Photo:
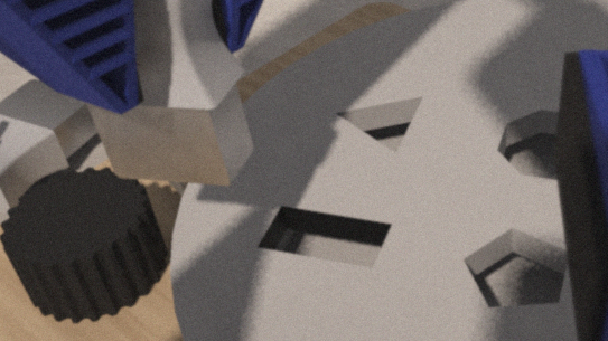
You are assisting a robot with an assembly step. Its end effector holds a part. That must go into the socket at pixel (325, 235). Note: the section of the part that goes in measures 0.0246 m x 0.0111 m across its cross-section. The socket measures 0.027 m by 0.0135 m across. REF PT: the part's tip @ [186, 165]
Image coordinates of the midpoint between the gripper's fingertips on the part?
[153, 68]

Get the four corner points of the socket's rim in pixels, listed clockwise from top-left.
[281, 205], [392, 224], [372, 268], [256, 247]

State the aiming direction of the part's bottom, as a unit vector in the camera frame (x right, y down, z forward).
[0.09, 0.82, 0.57]

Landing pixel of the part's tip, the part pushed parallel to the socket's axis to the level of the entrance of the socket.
[216, 259]

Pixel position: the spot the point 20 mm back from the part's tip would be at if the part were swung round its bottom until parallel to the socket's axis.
[161, 83]

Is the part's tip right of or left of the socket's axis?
Left

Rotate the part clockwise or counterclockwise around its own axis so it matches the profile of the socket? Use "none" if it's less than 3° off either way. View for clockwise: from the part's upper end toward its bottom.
none

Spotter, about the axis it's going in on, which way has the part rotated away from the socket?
Counterclockwise

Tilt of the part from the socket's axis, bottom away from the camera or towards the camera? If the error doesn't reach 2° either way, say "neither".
Towards

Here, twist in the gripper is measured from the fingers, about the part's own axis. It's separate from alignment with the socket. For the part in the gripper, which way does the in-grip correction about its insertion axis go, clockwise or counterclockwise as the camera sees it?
clockwise
